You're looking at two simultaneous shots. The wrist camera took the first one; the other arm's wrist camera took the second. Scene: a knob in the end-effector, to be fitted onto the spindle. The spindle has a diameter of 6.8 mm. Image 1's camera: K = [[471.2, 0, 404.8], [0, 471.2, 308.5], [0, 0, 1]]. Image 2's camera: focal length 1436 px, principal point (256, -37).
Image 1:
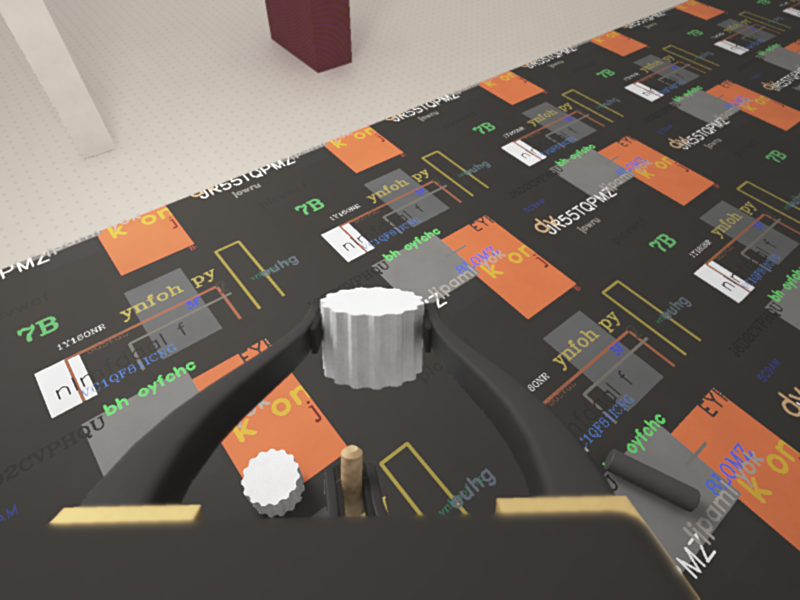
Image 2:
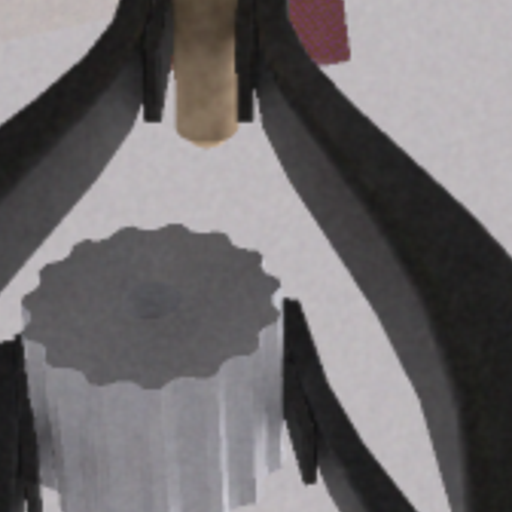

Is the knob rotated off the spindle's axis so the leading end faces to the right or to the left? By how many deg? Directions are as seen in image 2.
left, 1 degree
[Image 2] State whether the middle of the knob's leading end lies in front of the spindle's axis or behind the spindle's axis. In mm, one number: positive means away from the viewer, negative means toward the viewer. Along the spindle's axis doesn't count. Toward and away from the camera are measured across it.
+5.8
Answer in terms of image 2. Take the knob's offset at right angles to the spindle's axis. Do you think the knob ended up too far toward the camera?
No
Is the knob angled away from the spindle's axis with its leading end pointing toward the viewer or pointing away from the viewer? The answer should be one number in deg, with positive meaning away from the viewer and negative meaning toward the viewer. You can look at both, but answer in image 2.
0
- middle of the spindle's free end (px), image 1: (351, 448)
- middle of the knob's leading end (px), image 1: (372, 367)
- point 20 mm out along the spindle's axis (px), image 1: (352, 391)
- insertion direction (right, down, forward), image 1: [-0.04, 0.96, 0.29]
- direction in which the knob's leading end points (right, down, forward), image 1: [-0.01, 0.96, 0.29]
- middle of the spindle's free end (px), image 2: (207, 139)
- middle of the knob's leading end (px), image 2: (151, 299)
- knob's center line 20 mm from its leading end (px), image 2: (160, 430)
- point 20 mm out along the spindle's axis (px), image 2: (210, 290)
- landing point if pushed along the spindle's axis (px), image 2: (145, 113)
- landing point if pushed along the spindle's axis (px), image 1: (371, 437)
